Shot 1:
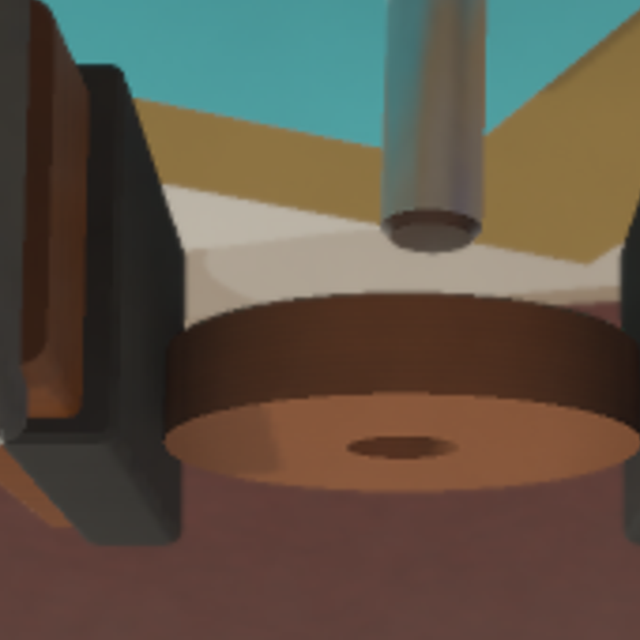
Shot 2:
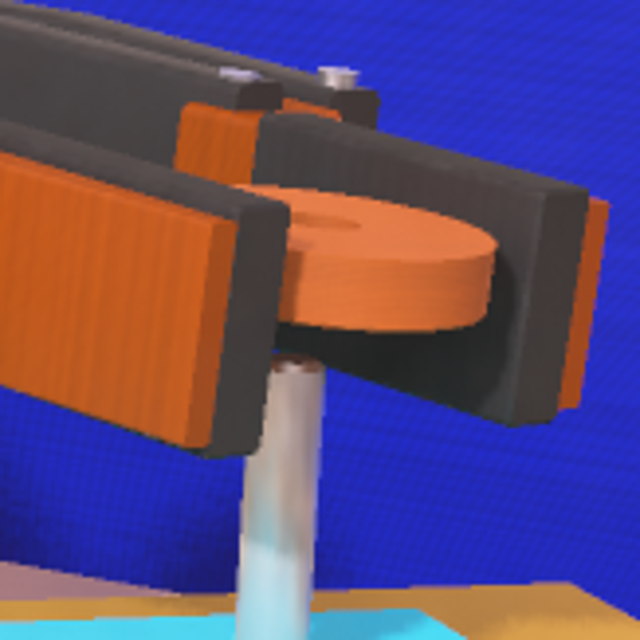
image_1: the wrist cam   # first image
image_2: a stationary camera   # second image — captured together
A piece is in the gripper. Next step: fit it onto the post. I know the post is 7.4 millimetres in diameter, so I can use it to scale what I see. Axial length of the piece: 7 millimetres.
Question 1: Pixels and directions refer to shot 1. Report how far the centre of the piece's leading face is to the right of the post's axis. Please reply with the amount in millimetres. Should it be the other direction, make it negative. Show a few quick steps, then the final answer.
Leading end at (402, 354), post at (430, 238)
Gap along the axis ≈ 7.4 mm
Pushed straight on, it lands at (405, 258)
Its miss has a component of 24.6 px to the left
Scale that way ≈ 13.85 px/mm
Offset = 24.6 / 13.85 = 1.8 mm
=> -1.8

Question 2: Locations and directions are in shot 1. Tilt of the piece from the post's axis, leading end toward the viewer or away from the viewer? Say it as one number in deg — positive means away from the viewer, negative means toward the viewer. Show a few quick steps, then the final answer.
If it were straight, the piece would be seen about 72° from end-on
It's seen about 76° from end-on
Its rear end leans 76 - 72 = 4° away from the viewer, so its leading end points toward the viewer
=> -4

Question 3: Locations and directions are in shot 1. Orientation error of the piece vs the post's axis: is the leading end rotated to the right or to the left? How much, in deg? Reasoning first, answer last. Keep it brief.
Leading end at (402, 354)
10 mm back along its center line: (402, 490)
If it were straight, that would be at (398, 488)
The difference has a component of 3.9 px to the right
At about 14.0 px/mm, that's 3.9 / 14.0 = 0.3 mm
Its rear end leans asin(0.3 / 10) = 2° that way, so its leading end points to the left
=> left, 2°

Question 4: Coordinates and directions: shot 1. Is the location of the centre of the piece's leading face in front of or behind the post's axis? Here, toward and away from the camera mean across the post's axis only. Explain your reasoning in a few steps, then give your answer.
Shot 1: leading end at (402, 354), post at (430, 238)
Shot 2: leading end at (310, 291), post at (288, 358)
Let g be the gap along the axis, d the offset away from shot 1's camera, and s the offset to the right in shot 1
s ≈ -1.8 mm
In shot 1 it looks 8.4 mm out along the axis: 0.93 g + 0.36 d = 8.4
In shot 2 it looks 1.7 mm across the axis (right is positive): 0.72 d + 0.69 s = 1.7
Solving: g = 7.5 mm, d = 4.1 mm
=> behind
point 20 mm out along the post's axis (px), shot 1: (423, 510)
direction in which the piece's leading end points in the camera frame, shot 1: [0.00, -0.99, 0.16]
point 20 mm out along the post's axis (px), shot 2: (301, 154)
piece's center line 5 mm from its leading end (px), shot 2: (316, 240)
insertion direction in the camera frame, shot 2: [-0.05, 0.97, 0.25]
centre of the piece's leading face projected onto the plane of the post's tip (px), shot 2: (305, 367)
